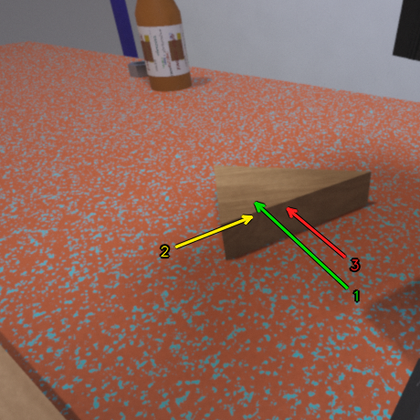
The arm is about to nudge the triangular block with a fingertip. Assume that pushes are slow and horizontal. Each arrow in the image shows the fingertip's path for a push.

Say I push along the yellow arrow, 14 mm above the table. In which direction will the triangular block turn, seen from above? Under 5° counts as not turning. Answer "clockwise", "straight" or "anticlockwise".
anticlockwise
